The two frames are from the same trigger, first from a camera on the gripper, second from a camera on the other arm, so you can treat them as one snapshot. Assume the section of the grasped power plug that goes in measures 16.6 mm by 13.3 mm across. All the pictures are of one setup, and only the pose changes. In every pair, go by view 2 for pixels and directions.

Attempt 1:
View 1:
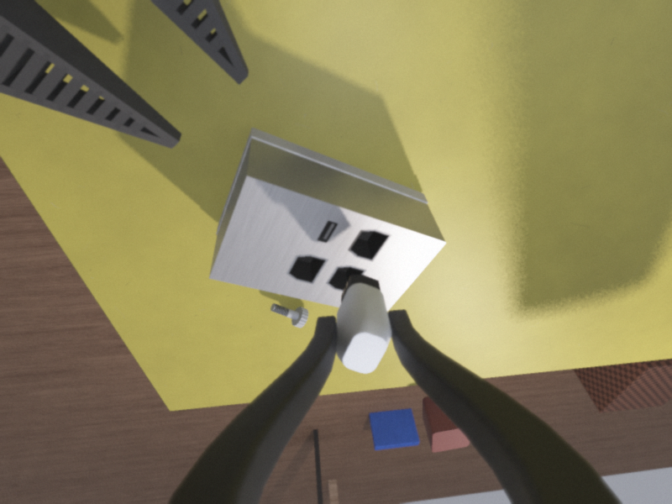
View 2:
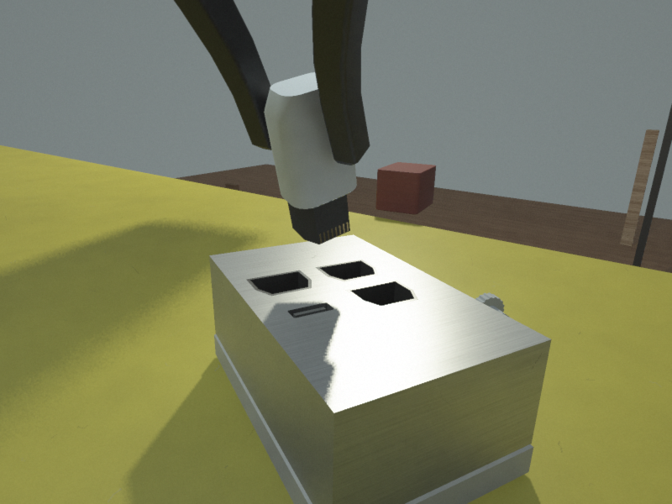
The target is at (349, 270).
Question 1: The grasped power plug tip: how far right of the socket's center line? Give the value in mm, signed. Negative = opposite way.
-8.9
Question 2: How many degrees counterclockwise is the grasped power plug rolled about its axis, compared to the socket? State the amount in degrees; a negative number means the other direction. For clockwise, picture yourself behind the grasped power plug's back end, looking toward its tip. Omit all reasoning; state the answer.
2.7
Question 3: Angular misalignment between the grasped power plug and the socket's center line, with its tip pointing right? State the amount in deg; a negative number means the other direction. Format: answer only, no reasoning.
6.2
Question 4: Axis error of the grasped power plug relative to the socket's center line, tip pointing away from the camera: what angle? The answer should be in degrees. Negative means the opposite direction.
20.0
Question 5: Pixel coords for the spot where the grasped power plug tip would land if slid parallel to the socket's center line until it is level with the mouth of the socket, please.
(324, 275)

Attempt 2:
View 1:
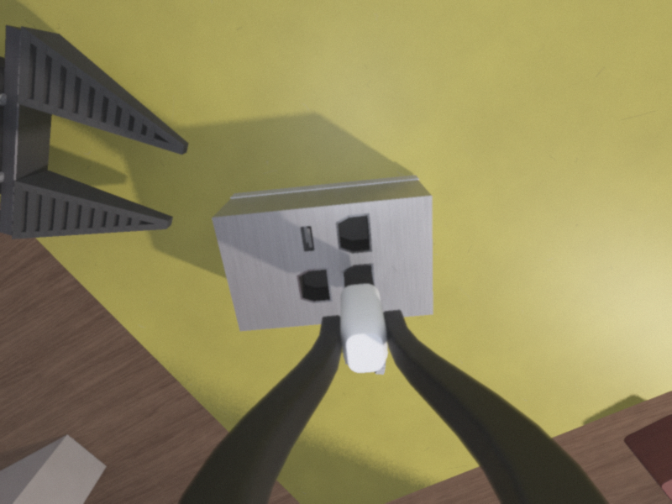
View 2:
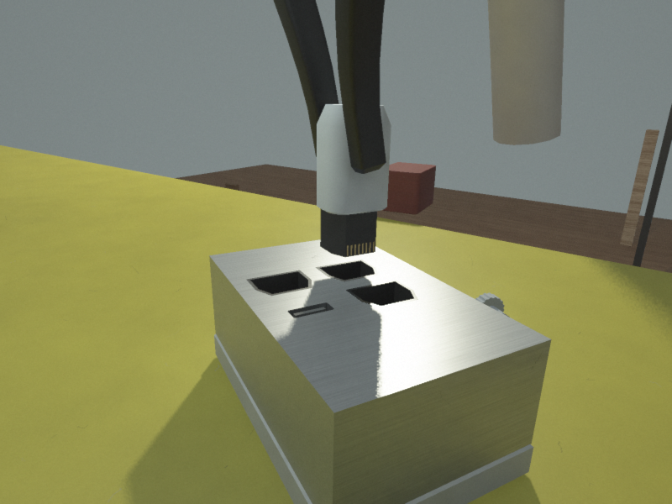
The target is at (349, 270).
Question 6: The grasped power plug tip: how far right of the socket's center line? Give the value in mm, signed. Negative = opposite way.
0.0
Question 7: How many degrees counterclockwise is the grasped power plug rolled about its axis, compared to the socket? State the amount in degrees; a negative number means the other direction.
0.0
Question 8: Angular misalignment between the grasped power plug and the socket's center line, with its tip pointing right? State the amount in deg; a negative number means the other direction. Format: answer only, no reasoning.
0.0
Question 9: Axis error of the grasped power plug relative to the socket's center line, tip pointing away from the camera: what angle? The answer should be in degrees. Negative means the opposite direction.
0.0
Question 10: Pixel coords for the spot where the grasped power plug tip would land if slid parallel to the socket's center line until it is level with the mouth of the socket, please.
(349, 270)
